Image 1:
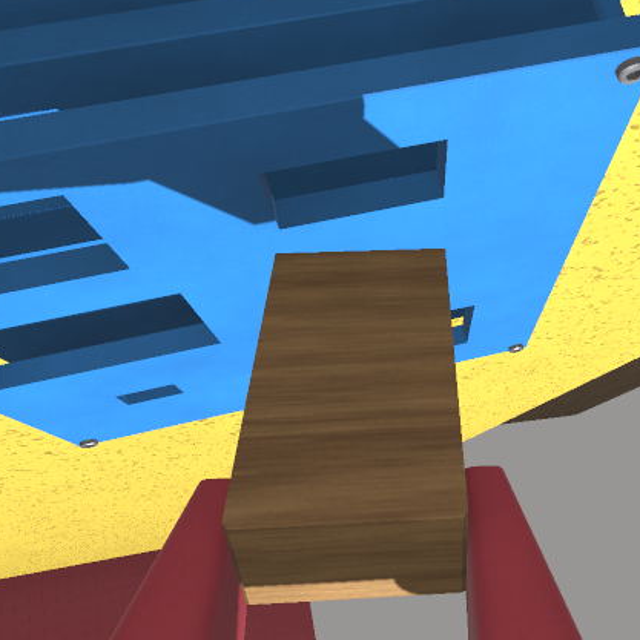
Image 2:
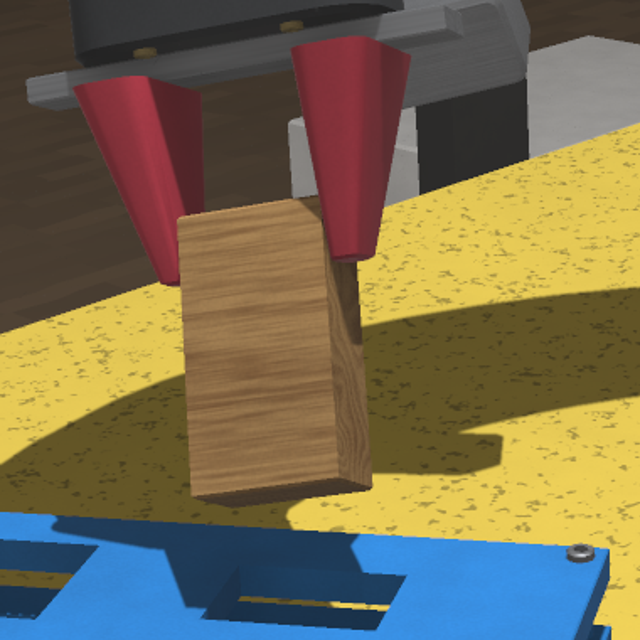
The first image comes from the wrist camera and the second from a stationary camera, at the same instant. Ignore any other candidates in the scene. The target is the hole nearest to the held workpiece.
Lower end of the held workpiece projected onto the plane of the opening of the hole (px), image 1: [343, 189]

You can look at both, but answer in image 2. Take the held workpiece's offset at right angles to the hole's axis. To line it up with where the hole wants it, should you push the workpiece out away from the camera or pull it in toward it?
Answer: Pull in

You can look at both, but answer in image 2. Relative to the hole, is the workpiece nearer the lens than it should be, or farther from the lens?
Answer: Farther
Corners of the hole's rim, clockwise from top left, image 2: [238, 564], [407, 575], [375, 631], [199, 619]
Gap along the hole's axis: 23.6 mm
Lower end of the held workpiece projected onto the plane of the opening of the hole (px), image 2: [290, 595]
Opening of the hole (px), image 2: [305, 596]
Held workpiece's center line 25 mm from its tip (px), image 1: [360, 377]
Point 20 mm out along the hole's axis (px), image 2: [299, 512]
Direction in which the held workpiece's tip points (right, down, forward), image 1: [-0.07, -0.62, 0.78]

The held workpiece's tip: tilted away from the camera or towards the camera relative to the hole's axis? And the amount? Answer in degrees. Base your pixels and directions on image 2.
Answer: 32° towards

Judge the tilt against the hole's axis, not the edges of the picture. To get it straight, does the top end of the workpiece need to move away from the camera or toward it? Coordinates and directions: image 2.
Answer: Toward
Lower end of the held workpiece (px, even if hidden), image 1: [364, 289]
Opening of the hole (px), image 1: [358, 187]

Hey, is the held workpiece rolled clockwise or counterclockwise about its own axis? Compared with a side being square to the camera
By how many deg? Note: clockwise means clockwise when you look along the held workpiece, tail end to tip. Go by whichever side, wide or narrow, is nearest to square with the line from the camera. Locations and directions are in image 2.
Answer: 22° clockwise
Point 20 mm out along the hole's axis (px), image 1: [377, 270]
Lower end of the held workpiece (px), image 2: [283, 495]

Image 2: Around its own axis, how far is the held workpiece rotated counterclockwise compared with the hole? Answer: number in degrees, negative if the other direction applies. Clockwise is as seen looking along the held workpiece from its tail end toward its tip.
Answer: -2
